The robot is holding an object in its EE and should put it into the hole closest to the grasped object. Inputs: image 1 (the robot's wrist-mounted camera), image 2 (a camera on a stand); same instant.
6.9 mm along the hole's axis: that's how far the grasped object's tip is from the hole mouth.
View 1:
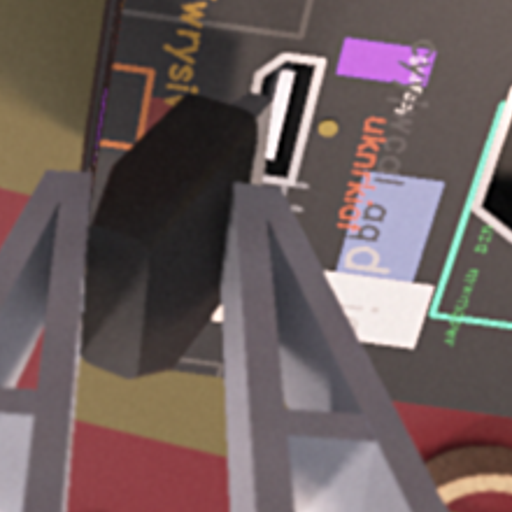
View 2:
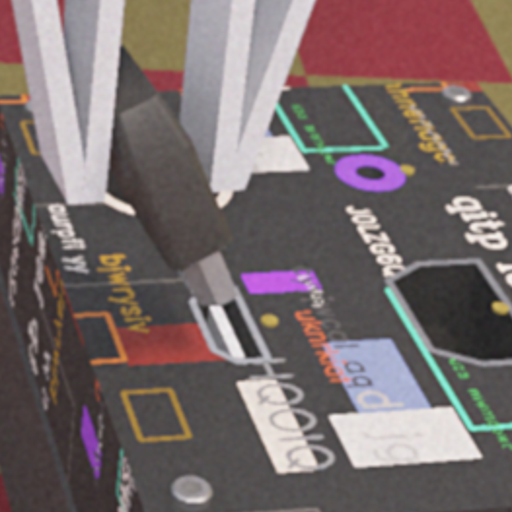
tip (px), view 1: (246, 150)
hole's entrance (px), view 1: (277, 119)
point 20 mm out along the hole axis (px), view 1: (291, 235)
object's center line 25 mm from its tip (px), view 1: (137, 275)
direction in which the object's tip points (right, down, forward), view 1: [0.48, -0.39, 0.79]
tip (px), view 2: (202, 277)
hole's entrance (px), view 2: (226, 324)
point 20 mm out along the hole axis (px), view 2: (243, 180)
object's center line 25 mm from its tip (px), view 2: (131, 111)
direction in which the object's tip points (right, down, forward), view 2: [0.34, 0.85, 0.40]
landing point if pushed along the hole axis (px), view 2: (197, 326)
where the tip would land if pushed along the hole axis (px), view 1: (243, 114)
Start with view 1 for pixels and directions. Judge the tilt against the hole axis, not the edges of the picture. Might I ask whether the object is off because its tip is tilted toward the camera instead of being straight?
No
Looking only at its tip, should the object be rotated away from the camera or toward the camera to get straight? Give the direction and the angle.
Toward the camera, 8°
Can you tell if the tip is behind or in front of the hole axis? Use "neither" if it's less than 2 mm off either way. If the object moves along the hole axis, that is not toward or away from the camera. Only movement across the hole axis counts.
neither
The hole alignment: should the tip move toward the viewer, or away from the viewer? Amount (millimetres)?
away, 1.1 mm
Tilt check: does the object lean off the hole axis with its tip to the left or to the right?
right
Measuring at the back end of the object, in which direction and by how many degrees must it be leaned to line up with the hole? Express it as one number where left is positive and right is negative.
-24°
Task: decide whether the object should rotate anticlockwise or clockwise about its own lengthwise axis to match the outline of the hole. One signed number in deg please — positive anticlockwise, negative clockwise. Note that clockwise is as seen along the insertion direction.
-5
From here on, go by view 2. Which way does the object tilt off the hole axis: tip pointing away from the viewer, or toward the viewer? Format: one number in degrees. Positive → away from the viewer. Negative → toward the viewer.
8
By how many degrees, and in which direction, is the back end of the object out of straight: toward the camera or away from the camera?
8°, toward the camera
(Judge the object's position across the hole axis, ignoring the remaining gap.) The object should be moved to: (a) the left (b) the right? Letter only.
b
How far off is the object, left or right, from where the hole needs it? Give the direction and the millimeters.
3.5 mm left
